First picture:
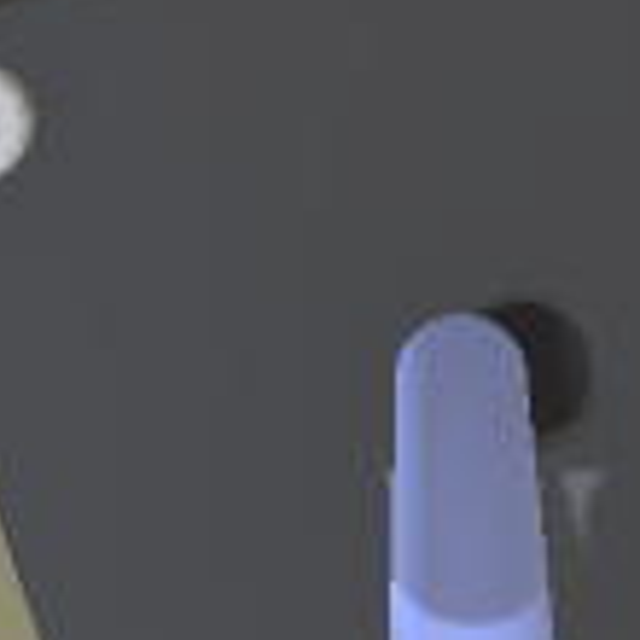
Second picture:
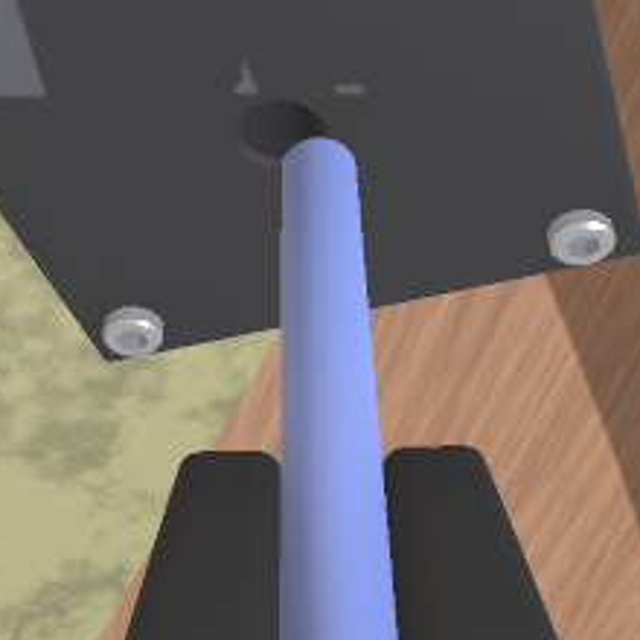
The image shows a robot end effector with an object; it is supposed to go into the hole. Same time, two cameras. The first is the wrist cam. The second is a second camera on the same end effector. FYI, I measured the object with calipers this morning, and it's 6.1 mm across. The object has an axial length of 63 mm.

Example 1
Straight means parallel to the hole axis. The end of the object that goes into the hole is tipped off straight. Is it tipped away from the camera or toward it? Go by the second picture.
away

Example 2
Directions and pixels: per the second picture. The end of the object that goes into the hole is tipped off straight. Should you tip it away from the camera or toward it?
toward

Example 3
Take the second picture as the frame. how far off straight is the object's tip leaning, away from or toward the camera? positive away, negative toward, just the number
+10°

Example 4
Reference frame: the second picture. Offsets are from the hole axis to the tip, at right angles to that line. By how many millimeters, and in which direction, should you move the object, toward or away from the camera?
0.9 mm toward the camera

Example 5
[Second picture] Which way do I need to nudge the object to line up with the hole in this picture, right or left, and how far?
Left, 3.2 mm

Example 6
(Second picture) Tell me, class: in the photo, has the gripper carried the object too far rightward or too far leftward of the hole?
It has carried it too far rightward.
